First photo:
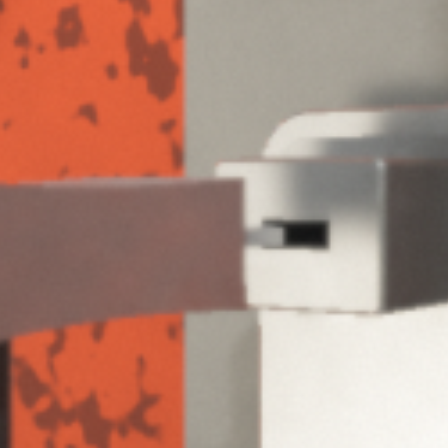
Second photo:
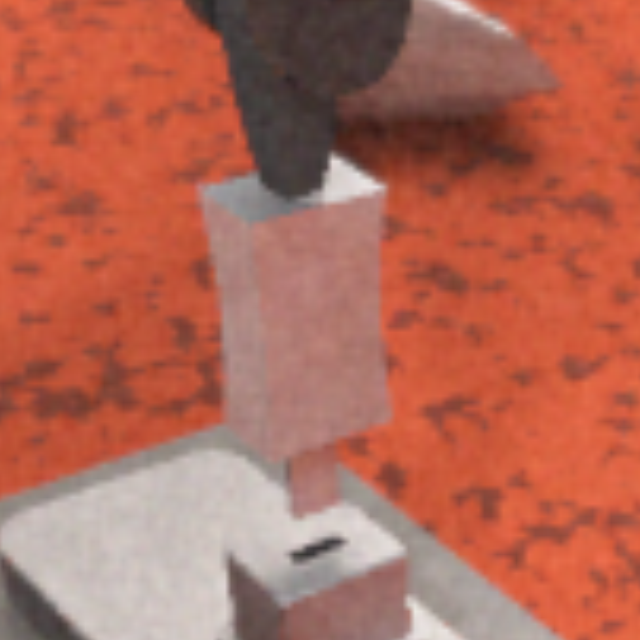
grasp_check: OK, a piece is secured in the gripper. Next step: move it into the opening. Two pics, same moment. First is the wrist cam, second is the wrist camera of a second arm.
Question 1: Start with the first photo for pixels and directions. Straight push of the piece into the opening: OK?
Yes. It's lined up and straight, so guide it straight in.
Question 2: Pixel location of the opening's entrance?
(294, 234)
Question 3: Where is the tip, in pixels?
(255, 234)
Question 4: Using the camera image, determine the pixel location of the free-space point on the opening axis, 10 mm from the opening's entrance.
(216, 239)
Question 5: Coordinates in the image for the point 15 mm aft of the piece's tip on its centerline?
(121, 243)
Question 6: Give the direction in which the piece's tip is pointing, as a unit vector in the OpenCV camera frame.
[0.53, -0.01, 0.85]
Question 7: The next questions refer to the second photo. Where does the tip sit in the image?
(315, 510)
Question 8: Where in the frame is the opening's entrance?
(317, 548)
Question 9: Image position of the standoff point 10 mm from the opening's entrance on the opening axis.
(311, 471)
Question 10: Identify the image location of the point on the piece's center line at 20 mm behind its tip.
(303, 342)
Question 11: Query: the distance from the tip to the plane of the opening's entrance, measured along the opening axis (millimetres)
5.2
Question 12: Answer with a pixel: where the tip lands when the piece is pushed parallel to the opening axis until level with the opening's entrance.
(317, 549)
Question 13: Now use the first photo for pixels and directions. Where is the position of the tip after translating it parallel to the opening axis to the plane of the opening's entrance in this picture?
(294, 232)
